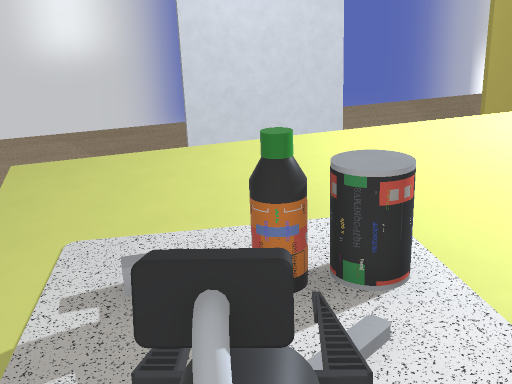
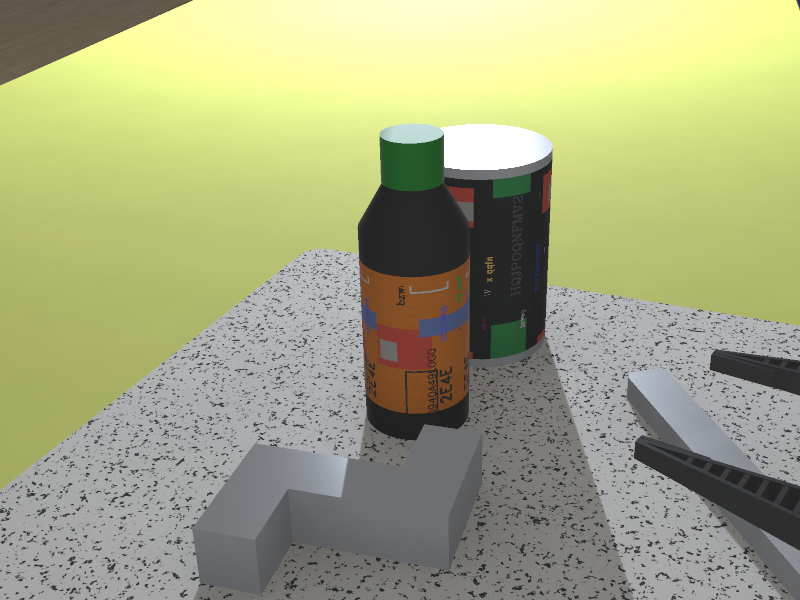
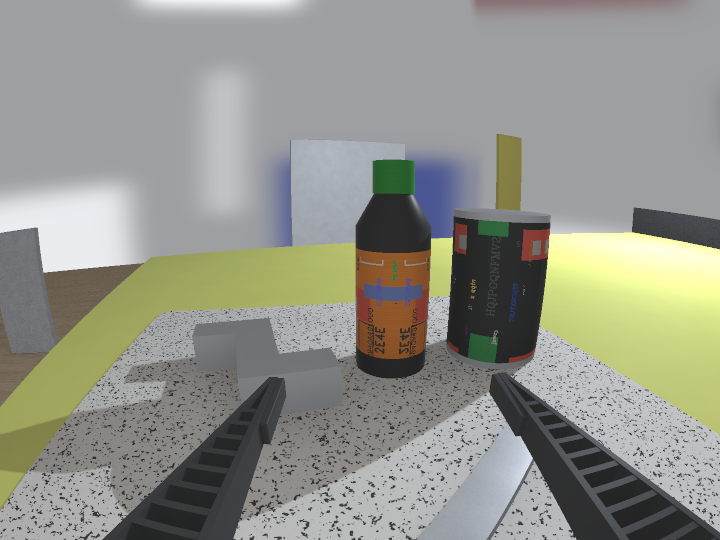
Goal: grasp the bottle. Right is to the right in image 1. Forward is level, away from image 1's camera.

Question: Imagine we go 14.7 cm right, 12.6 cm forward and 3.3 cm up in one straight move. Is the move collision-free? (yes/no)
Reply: no
